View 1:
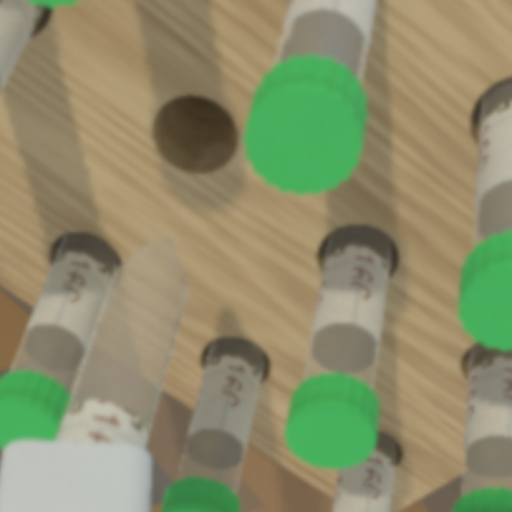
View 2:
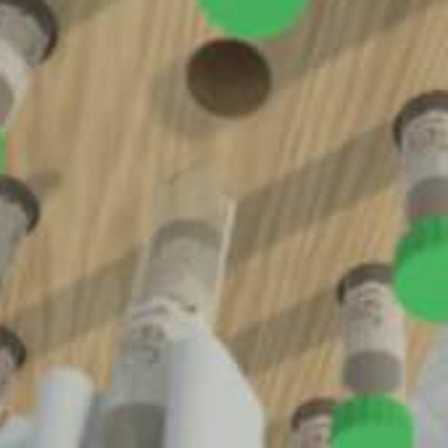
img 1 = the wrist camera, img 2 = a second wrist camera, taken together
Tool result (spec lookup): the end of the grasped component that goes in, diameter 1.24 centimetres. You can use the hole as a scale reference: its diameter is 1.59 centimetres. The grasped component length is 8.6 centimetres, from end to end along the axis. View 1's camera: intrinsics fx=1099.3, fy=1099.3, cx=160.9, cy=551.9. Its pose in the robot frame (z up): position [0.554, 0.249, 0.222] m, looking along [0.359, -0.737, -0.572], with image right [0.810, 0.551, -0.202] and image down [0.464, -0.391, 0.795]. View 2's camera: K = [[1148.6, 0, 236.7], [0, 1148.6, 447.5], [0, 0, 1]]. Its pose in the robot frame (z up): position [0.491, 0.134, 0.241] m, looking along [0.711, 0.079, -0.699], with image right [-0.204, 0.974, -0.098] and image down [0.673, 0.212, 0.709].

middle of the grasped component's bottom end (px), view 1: [163, 243]
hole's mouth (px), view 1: [195, 135]
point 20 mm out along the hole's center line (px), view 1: [173, 203]
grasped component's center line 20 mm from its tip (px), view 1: [138, 325]
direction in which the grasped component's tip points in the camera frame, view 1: [0.20, -0.80, 0.57]
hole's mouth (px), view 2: [228, 79]
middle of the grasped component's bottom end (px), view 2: [203, 167]
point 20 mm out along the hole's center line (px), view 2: [216, 135]
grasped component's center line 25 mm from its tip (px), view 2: [184, 257]
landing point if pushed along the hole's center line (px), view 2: [222, 82]
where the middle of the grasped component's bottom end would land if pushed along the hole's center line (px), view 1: [196, 142]

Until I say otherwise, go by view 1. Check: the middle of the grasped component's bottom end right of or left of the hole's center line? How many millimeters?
right, 1 mm

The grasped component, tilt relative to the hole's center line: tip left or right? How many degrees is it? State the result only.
0 deg

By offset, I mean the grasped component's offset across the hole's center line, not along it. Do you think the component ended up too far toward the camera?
No

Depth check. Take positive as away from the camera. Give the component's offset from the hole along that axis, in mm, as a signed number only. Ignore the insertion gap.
+1

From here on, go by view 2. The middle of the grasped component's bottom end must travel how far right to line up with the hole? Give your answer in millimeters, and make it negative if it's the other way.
1

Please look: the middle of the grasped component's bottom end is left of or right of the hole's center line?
left
